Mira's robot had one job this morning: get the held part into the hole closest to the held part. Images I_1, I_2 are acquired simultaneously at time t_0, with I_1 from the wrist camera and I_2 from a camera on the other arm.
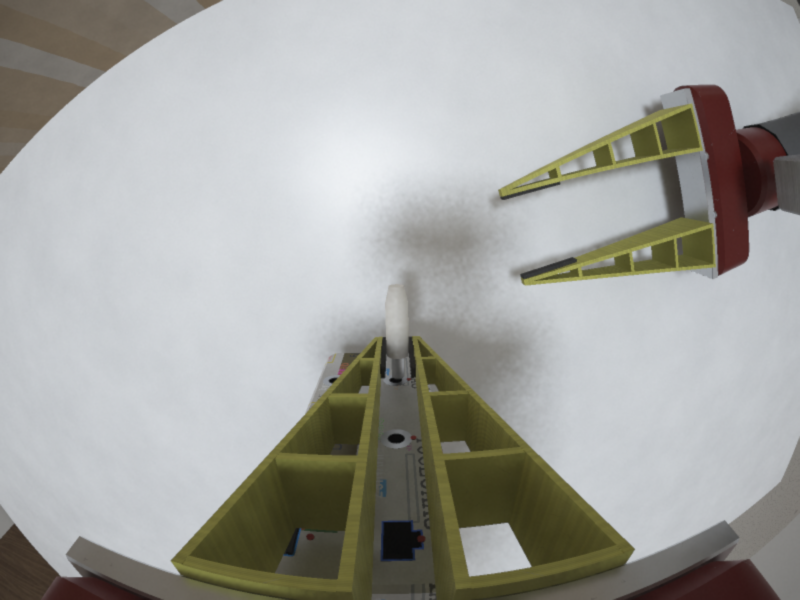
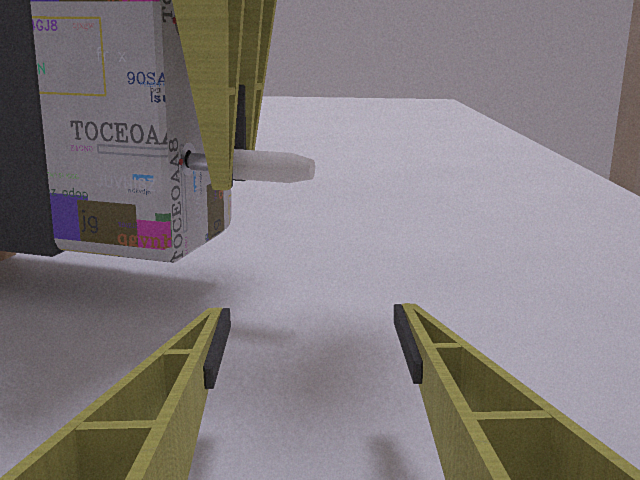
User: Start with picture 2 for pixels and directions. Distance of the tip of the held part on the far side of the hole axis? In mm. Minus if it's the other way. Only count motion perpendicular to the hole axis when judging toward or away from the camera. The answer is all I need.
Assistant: -1.0
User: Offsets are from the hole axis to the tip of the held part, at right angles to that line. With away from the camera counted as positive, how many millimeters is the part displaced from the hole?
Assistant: -1.0 mm
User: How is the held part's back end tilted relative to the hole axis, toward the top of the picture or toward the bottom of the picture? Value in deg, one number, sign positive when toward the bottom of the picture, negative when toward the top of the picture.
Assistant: 0
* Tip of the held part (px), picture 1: (398, 377)
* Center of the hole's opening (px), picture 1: (395, 380)
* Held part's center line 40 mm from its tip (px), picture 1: (396, 288)
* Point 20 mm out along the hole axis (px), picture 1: (394, 337)
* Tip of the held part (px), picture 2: (189, 161)
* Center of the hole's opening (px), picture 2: (188, 158)
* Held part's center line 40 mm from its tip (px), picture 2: (309, 169)
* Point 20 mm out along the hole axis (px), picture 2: (246, 162)
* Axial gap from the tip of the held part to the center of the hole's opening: 1.0 mm
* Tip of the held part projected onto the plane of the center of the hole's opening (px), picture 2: (186, 161)
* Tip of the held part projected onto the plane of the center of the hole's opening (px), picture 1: (398, 379)
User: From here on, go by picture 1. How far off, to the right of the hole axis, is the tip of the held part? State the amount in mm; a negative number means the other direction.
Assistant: 1.2
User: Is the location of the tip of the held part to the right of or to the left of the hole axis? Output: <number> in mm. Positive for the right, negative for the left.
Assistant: 1.2
